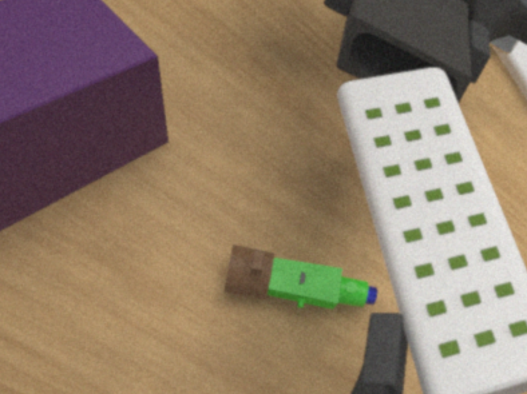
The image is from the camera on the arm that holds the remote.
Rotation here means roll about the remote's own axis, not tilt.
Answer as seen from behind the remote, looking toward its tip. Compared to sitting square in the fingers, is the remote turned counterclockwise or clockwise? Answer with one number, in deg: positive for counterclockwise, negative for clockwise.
-2

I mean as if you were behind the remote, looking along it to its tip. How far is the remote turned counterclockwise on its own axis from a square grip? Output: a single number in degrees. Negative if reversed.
-2

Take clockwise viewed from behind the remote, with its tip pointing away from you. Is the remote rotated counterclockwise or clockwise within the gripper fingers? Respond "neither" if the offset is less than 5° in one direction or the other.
neither
